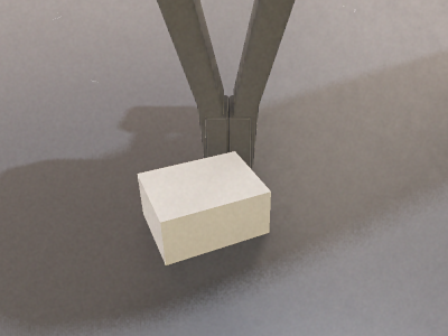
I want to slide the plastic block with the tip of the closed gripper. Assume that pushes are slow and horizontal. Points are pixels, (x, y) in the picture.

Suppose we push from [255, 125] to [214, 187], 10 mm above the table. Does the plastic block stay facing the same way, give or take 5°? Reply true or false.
false
